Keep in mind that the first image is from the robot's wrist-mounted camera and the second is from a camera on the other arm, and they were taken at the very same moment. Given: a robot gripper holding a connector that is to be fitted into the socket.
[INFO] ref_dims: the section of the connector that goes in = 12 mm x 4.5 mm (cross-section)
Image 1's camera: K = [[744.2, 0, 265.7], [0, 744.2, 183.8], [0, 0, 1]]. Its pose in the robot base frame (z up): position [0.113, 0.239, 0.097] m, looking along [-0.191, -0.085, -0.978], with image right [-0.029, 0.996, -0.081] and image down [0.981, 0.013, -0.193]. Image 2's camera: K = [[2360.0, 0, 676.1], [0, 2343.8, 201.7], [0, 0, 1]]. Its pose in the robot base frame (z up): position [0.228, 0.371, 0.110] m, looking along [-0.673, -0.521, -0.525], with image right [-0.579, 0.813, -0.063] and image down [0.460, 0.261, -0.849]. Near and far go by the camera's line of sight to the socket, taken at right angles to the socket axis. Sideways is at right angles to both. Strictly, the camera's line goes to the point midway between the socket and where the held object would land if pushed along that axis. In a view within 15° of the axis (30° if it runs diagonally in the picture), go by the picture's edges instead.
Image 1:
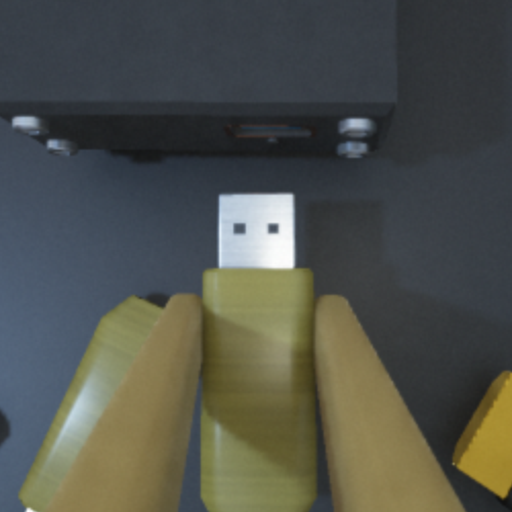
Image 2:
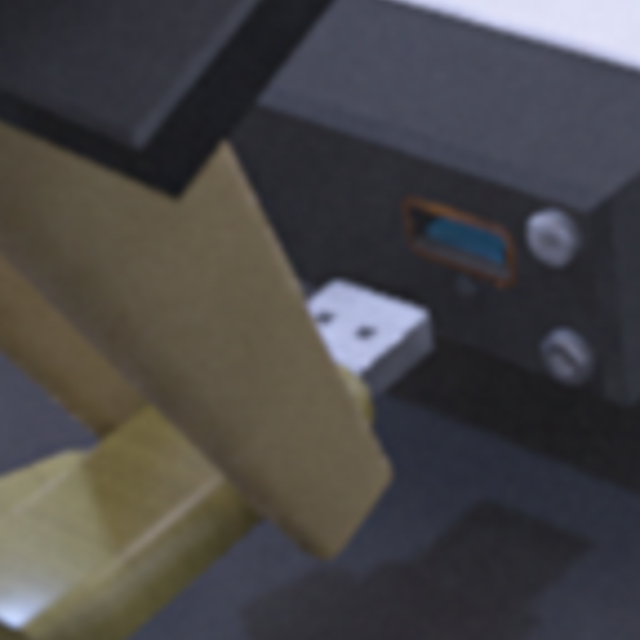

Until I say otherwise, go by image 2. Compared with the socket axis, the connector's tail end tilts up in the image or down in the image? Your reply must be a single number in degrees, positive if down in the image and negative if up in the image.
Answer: 3
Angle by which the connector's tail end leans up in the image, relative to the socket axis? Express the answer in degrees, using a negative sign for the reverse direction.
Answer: -3
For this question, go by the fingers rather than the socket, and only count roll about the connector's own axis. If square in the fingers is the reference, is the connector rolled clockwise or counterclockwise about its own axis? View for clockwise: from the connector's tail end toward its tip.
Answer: counterclockwise
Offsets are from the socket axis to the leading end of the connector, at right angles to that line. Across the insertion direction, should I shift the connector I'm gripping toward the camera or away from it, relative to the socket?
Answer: I should shift it toward the camera.
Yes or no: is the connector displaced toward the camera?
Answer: No
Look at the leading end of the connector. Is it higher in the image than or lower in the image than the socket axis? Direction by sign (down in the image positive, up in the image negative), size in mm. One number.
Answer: 1
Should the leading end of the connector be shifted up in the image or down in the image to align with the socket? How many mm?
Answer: up, 1 mm
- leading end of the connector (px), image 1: (257, 195)
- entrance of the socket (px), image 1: (270, 131)
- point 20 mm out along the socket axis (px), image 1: (267, 256)
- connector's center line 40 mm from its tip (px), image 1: (258, 452)
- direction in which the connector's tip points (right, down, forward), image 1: [-0.01, -0.99, 0.16]
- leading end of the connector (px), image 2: (384, 313)
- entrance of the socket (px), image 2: (458, 241)
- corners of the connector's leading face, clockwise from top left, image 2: (335, 279), (428, 311), (434, 347), (342, 315)
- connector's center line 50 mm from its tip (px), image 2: (15, 618)
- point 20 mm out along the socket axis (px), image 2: (324, 338)
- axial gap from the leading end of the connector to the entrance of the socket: 10 mm
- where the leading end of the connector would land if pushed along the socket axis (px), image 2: (447, 267)
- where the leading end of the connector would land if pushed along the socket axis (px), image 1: (259, 137)
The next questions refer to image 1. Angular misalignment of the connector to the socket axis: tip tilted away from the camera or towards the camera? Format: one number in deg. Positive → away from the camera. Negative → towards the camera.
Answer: -2
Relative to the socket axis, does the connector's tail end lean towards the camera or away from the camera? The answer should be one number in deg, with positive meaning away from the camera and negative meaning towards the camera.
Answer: 2
